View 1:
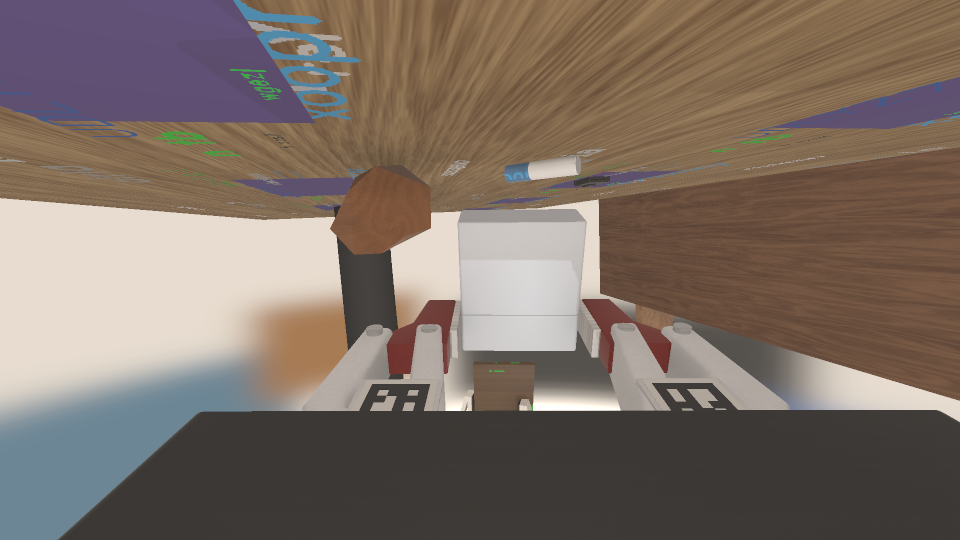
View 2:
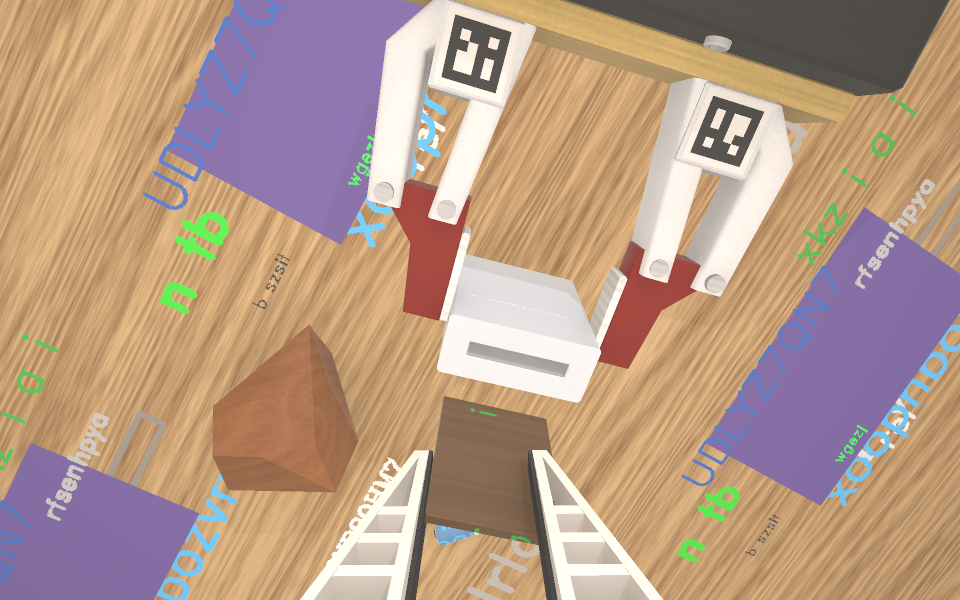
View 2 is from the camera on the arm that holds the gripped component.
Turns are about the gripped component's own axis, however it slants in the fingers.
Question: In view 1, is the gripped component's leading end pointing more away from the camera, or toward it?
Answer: Toward

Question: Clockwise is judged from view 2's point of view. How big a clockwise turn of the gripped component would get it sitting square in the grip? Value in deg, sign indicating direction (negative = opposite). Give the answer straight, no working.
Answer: -15

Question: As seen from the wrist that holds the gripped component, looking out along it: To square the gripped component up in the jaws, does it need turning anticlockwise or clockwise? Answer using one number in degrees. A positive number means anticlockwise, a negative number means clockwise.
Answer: 15

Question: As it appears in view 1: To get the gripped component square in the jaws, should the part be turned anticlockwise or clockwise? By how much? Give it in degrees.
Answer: Clockwise, 15 degrees

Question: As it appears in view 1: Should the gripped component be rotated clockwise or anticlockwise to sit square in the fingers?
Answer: Clockwise
